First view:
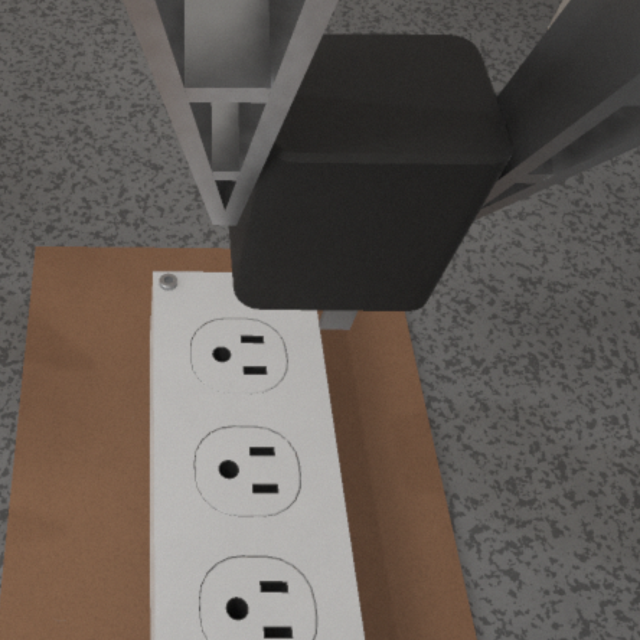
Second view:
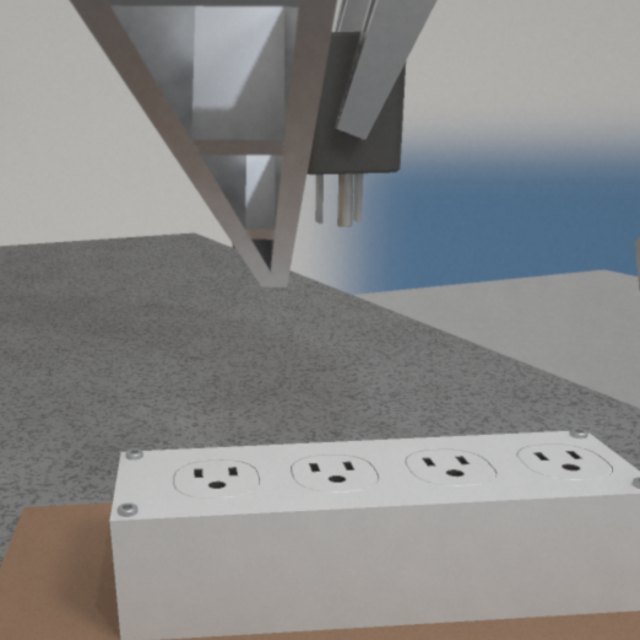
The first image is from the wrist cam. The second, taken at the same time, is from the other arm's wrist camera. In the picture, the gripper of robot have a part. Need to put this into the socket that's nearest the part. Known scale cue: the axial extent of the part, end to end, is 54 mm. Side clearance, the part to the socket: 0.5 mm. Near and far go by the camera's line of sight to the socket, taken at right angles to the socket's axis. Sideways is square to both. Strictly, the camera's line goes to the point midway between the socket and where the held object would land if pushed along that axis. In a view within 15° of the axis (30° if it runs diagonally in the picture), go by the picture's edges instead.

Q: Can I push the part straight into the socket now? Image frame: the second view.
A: Yes. It's lined up and straight, so slide it straight in.
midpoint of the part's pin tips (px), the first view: (305, 302)
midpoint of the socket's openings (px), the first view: (247, 469)
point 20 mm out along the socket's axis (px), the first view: (257, 441)
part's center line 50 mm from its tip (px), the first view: (371, 110)
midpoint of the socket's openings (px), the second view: (334, 472)
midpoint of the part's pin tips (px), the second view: (341, 224)
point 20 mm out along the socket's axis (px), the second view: (335, 420)
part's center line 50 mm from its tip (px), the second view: (346, 51)
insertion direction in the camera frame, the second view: [0.02, 0.92, 0.38]
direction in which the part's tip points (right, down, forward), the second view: [0.02, 0.92, 0.38]
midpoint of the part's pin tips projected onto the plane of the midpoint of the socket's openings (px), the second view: (334, 472)
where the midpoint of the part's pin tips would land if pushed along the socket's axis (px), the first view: (248, 469)
